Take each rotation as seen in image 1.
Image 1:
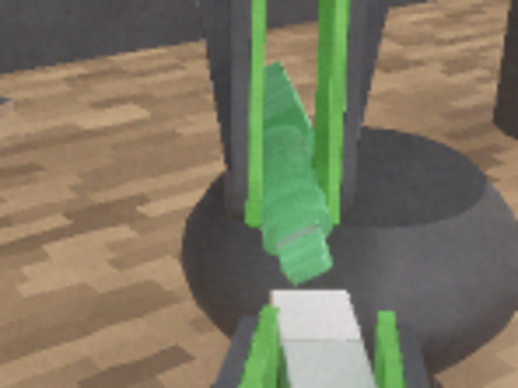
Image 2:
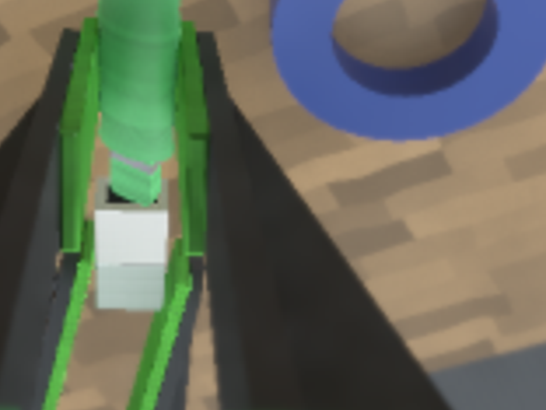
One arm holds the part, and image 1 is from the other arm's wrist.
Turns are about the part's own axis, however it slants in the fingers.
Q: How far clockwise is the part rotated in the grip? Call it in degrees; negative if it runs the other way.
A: -31
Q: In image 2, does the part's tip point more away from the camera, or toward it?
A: away
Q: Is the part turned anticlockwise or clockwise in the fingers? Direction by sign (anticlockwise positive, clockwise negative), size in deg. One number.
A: 31
